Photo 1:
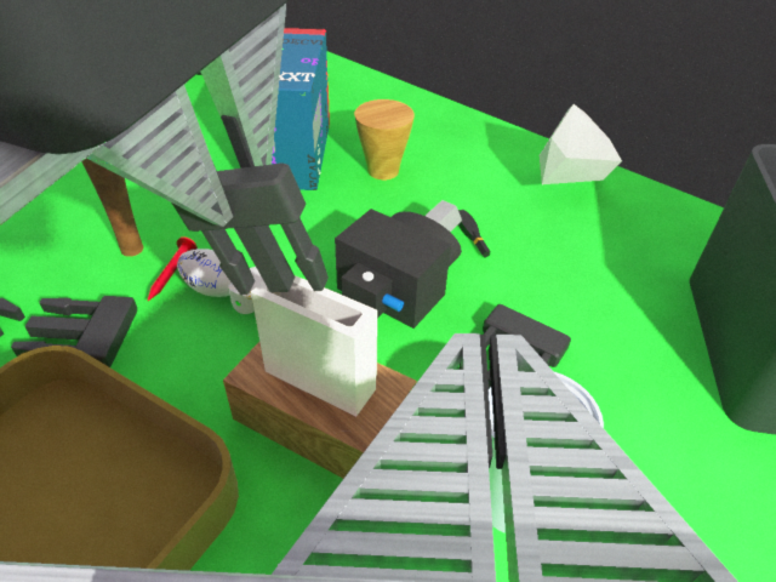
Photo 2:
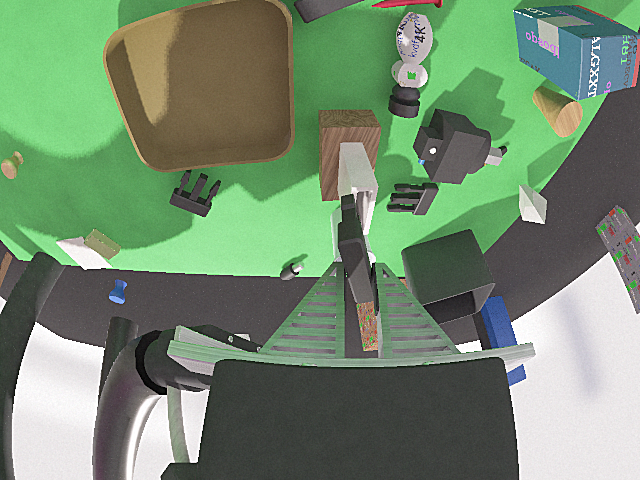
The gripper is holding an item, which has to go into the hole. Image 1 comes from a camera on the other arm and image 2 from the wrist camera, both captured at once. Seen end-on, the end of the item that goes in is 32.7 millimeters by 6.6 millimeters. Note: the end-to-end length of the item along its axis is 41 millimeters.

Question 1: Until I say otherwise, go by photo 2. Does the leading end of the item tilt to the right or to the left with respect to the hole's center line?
right
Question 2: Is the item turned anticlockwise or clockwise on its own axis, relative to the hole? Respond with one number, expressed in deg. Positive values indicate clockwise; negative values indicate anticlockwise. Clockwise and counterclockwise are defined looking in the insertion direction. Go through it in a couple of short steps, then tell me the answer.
Across its leading end, its midline runs from [347, 220] to [359, 217]
Matched to the hole, that would run from [347, 218] to [359, 219]
So it's rolled about 16° anticlockwise
Final answer: -16
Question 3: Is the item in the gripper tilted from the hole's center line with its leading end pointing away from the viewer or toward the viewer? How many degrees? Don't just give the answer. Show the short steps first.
If it were straight, the item would be seen about 50° from end-on
It's seen about 33° from end-on
Its back end leans 50 - 33 = 17° toward the viewer, so its leading end points away from the viewer
Final answer: away, 17°
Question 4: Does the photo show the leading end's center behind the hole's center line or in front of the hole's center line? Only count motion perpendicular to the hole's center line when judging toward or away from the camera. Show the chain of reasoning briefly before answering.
Photo 2: leading end at [353, 219], hole at [361, 213]
Photo 1: leading end at [283, 285], hole at [313, 301]
Let g be the gap along the axis, d the offset away from photo 2's camera, and s the offset to the right in photo 2
s ≈ -4.7 mm
In photo 2 it looks 2.0 mm out along the axis: 0.76 g + 0.65 d + 0.01 s = 2.0
In photo 1 it looks -8.8 mm across the axis (right is positive): 0.92 d + 0.39 s = -8.8
Solving: g = 9.2 mm, d = -7.6 mm
Final answer: in front
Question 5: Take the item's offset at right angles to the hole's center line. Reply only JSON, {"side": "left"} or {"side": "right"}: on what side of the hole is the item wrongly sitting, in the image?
{"side": "left"}
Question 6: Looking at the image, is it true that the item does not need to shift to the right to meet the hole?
No
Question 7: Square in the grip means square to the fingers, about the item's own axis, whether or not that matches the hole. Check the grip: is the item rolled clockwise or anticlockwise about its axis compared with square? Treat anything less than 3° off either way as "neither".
anticlockwise
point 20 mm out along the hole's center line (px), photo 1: [309, 254]
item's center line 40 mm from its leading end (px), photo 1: [226, 181]
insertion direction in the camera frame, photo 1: [-0.02, 0.71, 0.70]
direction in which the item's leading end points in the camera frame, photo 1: [0.28, 0.70, 0.66]
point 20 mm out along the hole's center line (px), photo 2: [367, 241]
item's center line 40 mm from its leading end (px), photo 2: [358, 273]
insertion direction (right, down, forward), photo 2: [-0.08, -0.81, 0.58]
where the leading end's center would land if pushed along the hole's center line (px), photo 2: [350, 206]
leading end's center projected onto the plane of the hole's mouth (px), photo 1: [286, 306]
